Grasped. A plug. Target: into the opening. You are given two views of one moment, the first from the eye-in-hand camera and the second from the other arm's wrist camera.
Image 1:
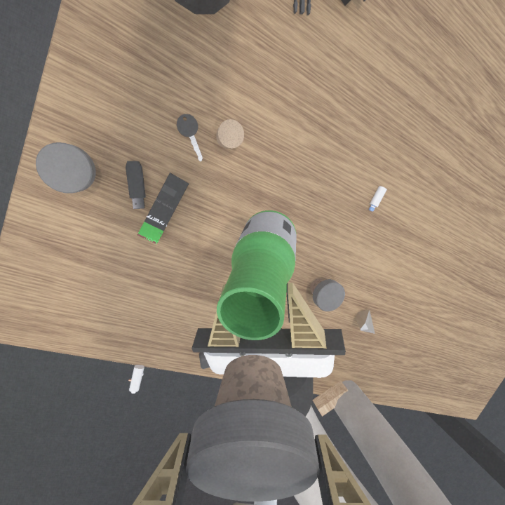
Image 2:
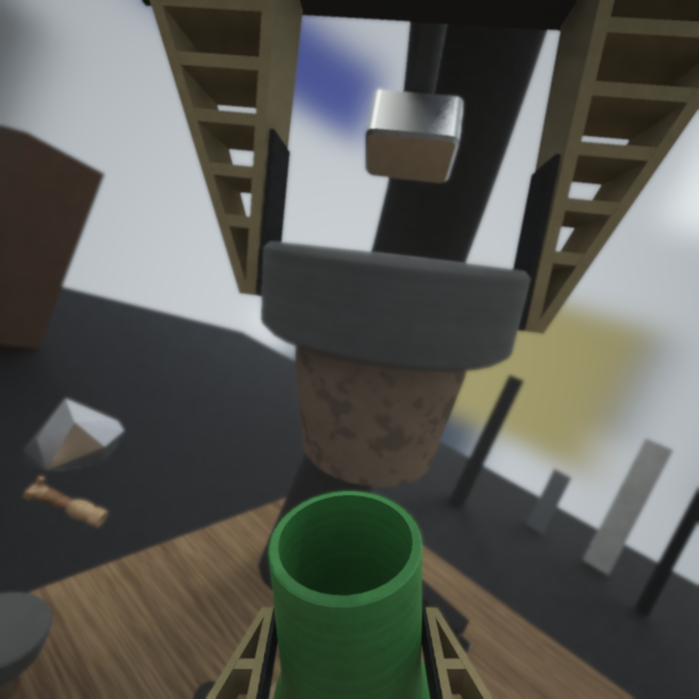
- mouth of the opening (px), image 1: x=249, y=315
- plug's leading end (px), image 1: x=253, y=373
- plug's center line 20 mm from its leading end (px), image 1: x=252, y=420
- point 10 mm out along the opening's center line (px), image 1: x=246, y=329
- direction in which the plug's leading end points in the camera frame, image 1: [0.01, -0.51, 0.86]
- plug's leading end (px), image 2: x=367, y=445
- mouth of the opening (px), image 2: x=345, y=536
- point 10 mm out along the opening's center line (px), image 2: x=343, y=500
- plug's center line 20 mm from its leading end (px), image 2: x=380, y=352
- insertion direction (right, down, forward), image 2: [0.04, 0.97, 0.23]
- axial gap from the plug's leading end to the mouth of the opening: 28.8 mm
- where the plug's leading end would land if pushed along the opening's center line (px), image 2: x=370, y=563
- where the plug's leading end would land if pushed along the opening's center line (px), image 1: x=261, y=327
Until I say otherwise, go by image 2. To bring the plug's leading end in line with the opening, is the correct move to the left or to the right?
left
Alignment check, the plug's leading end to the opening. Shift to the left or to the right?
left
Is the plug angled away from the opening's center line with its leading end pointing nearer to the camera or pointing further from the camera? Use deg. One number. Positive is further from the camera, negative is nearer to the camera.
2.8
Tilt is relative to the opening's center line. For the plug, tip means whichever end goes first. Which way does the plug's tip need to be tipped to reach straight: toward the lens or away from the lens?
Toward the lens, by 2.8°.
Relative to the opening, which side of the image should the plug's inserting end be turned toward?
Right
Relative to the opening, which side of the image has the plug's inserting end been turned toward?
Left
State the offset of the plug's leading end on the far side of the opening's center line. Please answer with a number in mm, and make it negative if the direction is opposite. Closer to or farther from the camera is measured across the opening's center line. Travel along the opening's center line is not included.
-8.5
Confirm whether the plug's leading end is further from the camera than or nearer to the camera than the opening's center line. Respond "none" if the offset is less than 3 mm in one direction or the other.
nearer
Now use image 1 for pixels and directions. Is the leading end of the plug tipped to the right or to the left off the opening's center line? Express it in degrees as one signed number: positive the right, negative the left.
-9.0
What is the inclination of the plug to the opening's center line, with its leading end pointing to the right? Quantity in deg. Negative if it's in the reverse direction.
-9.0
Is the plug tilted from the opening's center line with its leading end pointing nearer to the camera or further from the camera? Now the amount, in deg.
nearer, 0.3°
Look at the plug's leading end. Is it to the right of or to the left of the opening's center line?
right
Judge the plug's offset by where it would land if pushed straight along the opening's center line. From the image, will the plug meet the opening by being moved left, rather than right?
Yes
